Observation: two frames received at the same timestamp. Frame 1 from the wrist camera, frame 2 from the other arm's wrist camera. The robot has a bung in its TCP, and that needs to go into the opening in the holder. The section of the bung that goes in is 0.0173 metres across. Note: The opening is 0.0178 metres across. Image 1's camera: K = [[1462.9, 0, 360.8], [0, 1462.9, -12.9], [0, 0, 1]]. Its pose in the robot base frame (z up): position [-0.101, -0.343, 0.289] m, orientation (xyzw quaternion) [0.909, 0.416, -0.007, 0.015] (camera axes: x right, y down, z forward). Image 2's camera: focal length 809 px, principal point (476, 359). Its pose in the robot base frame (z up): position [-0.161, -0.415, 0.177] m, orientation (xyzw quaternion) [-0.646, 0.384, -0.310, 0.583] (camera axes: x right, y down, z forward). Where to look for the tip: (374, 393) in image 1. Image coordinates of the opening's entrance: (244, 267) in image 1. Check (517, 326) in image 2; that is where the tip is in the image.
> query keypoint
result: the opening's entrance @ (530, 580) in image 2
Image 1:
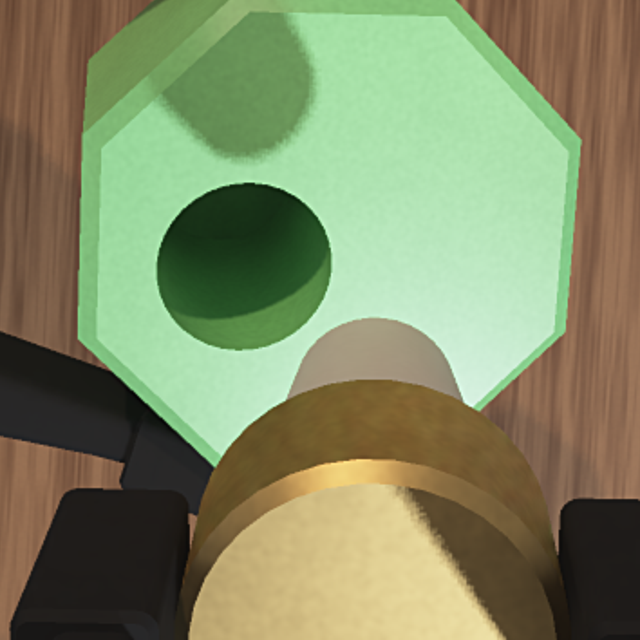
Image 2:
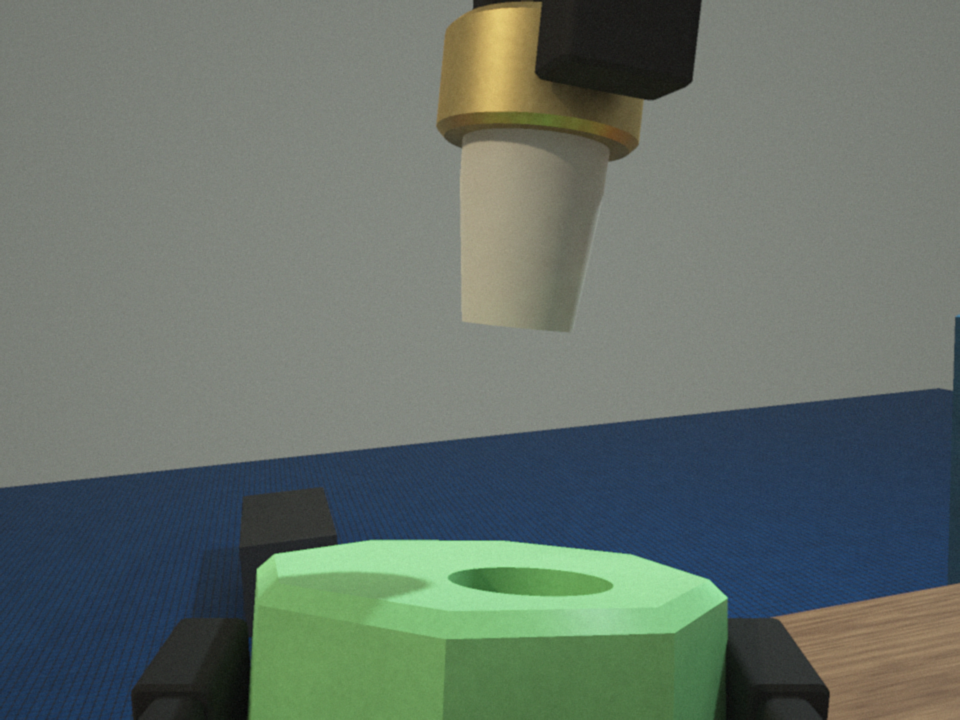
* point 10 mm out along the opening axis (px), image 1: (254, 305)
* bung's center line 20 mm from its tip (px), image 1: (373, 523)
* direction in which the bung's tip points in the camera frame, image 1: [0.01, -0.18, 0.98]
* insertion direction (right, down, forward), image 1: [-0.16, -0.17, 0.97]
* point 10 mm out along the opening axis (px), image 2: (532, 486)
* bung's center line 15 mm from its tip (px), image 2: (530, 202)
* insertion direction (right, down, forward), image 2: [-0.04, 0.99, -0.10]
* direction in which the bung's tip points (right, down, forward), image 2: [-0.10, 0.99, 0.07]
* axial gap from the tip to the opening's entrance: 28.7 mm
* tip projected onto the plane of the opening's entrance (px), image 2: (508, 567)
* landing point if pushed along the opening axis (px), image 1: (326, 269)

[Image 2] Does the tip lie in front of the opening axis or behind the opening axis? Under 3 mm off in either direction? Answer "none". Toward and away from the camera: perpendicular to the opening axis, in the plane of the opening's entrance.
behind

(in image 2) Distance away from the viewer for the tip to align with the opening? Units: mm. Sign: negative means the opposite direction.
-8.0

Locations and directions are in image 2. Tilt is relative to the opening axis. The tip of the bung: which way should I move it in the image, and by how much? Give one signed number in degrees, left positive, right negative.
-4°

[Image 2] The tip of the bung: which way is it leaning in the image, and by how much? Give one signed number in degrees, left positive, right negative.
4°

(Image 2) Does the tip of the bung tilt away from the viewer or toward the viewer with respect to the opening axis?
away

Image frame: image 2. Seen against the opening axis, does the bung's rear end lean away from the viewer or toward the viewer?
toward

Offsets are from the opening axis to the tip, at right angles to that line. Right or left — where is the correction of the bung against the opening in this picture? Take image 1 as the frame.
Left

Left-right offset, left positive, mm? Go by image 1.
-7.8 mm

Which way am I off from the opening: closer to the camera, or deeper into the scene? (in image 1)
Deeper into the scene.

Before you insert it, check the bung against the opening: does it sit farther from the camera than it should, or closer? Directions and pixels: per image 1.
Farther
